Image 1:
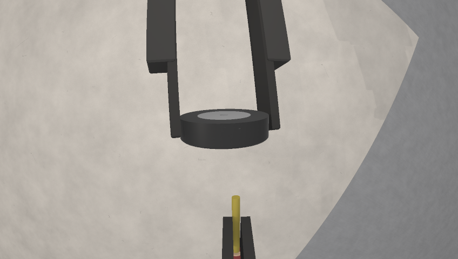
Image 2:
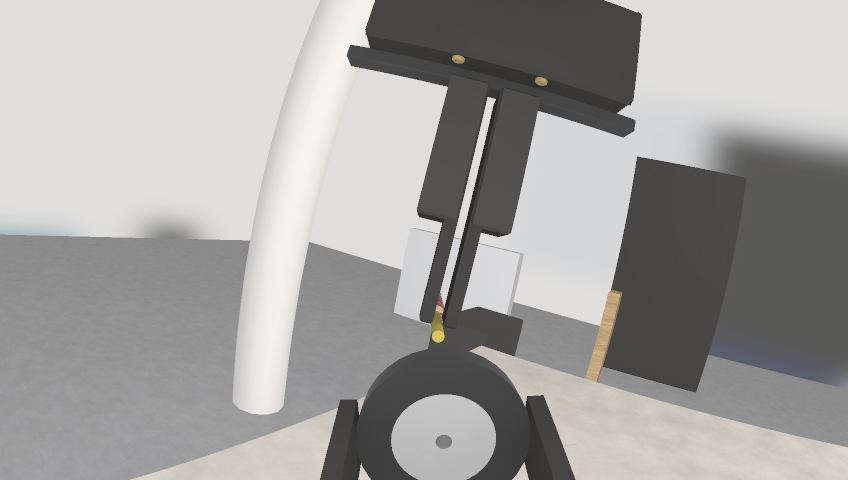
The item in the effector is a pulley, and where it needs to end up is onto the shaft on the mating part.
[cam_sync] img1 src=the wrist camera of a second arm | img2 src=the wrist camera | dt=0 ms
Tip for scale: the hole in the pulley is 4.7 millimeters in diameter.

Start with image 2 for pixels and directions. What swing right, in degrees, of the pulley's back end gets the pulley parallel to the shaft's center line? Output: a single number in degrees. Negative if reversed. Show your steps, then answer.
Leading end at (442, 423)
10 mm back along its center line: (443, 437)
If it were straight, that would be at (443, 437)
The difference has a component of 0.0 px right
At about 3.48 px/mm, that's 0.0 / 3.48 = 0.0 mm
Its back end leans asin(0.0 / 10) = 0° that way
Answer: 0
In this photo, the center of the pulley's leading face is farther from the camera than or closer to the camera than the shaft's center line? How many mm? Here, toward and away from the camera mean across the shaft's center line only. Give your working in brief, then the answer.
Image 2: leading end at (442, 423), shaft at (438, 336)
Image 1: leading end at (224, 136), shaft at (235, 197)
Let g be the gap along the axis, d the offset away from image 2's camera, and s the offset to the right in image 2
s ≈ -1.8 mm
In image 2 it looks 27.2 mm out along the axis: 0.24 g + 0.97 d + 0.02 s = 27.2
In image 1 it looks 34.2 mm out along the axis: 0.88 g + 0.45 d - 0.18 s = 34.2
Solving: g = 27.6 mm, d = 21.2 mm
Answer: Farther, 21.2 mm
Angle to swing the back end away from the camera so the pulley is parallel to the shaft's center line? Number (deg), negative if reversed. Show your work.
If it were straight, the pulley would be seen about 25° from end-on
It's seen about 26° from end-on
Its back end leans 26 - 25 = 1° farther from the camera, so its leading end points closer to the camera
Answer: -1
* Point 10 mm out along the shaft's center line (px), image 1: (235, 180)
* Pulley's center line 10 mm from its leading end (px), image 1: (224, 119)
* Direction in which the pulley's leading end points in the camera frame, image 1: [0.02, 0.97, 0.22]
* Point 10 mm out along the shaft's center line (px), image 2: (439, 343)
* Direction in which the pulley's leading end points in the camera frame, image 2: [0.00, -0.05, 1.00]
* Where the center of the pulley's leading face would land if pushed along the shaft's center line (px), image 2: (439, 391)
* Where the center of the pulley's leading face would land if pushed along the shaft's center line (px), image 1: (225, 181)
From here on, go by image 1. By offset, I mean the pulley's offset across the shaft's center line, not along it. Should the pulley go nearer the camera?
Yes
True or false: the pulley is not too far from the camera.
False
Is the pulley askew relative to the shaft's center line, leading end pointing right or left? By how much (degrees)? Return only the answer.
0°
